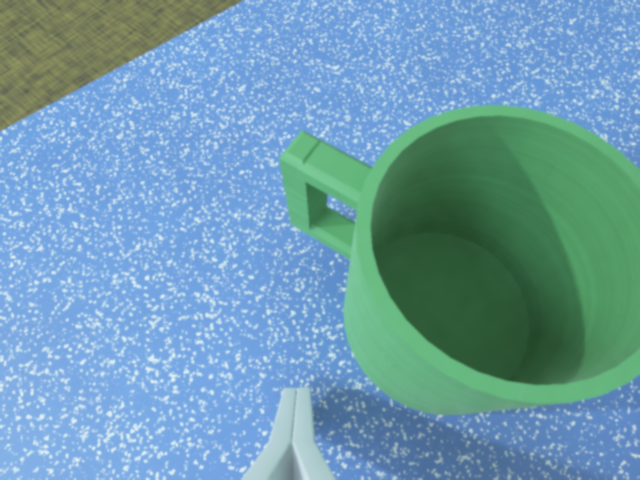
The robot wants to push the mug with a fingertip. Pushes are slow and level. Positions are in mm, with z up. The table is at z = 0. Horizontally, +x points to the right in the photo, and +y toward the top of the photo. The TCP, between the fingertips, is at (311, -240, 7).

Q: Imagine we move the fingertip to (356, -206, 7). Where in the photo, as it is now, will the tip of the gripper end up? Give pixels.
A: (415, 313)

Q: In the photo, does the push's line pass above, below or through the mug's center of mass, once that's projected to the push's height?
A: Through it

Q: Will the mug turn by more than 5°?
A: No.
